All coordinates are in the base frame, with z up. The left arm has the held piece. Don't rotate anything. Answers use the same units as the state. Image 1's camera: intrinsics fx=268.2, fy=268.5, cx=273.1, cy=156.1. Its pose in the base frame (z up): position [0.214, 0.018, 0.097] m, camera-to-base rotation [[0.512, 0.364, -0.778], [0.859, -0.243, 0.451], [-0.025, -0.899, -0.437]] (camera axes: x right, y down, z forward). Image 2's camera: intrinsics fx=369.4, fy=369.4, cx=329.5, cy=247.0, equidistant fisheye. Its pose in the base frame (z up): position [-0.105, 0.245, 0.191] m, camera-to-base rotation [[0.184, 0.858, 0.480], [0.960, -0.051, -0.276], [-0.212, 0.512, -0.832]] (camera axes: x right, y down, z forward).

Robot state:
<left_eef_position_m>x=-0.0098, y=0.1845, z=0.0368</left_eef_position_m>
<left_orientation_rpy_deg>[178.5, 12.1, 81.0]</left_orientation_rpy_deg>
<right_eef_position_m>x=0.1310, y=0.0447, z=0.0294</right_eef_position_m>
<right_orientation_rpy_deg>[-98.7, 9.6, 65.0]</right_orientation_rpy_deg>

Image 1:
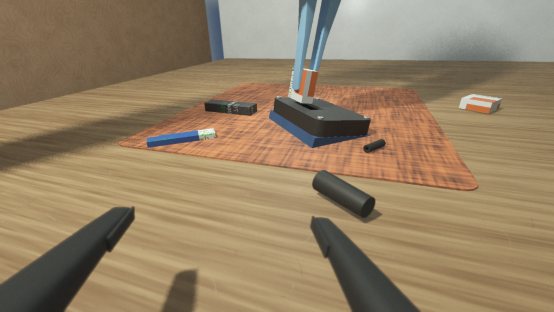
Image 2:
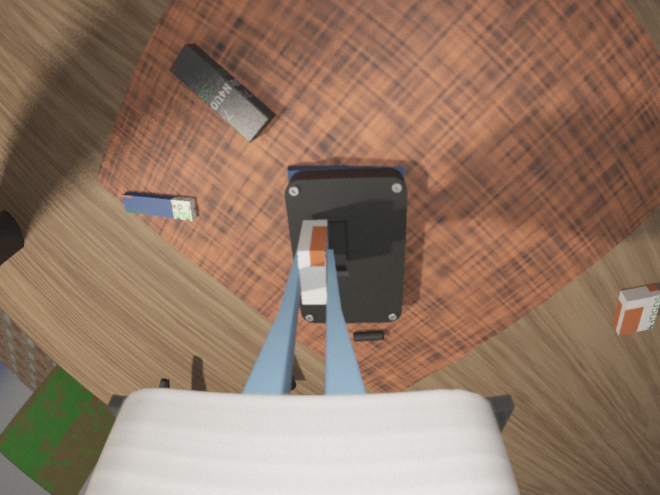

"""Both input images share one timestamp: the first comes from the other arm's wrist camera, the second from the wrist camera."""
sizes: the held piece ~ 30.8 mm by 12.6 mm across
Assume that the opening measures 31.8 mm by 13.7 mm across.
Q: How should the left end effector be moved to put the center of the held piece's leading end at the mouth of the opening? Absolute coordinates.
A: x=-0.0034, y=0.1914, z=0.0315
